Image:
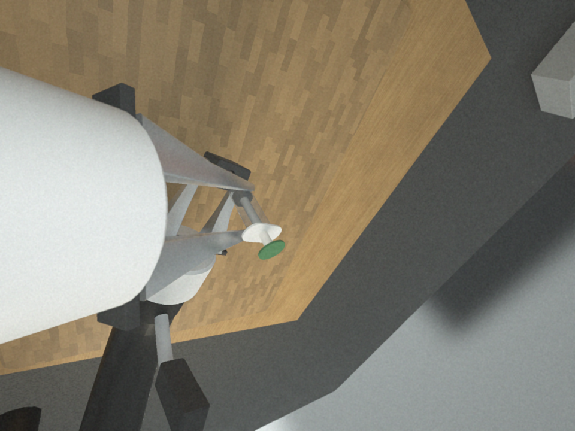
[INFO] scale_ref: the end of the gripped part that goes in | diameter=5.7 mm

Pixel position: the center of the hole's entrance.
(230, 174)

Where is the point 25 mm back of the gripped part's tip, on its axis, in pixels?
(240, 192)

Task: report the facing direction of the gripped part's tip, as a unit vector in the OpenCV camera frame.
[-0.47, -0.73, 0.50]

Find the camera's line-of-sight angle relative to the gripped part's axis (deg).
45

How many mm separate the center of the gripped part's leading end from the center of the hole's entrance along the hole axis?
2.8 mm

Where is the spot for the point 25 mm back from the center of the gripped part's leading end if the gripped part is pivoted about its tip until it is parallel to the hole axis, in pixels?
(242, 180)

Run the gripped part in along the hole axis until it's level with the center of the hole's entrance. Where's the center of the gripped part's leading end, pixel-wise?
(227, 171)

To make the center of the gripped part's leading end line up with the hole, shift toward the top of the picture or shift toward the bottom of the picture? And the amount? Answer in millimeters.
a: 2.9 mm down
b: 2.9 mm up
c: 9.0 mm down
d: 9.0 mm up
a

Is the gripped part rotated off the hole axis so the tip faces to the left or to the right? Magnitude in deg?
4° right

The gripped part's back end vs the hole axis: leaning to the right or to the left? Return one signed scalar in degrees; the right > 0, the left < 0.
-4

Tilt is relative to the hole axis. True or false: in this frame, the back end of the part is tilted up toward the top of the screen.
False
